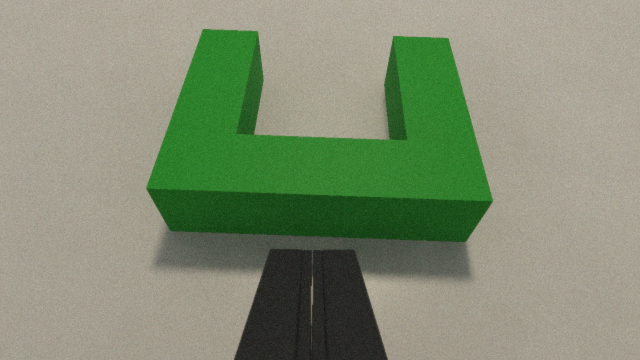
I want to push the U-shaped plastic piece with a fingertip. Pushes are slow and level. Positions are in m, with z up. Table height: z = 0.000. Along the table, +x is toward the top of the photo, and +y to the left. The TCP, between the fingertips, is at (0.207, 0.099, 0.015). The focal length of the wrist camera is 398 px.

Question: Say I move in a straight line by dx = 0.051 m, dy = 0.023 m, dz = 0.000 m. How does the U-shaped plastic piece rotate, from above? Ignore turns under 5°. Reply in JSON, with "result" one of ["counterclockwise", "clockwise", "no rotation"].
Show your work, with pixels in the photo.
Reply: The push goes from (312, 287) to (249, 146).
In the photo, it goes mostly up.
The center of mass is at (321, 140).
The push's line passes left of the center of mass.
Pushing up, left of the center of mass, turns it clockwise.
Answer: {"result": "clockwise"}
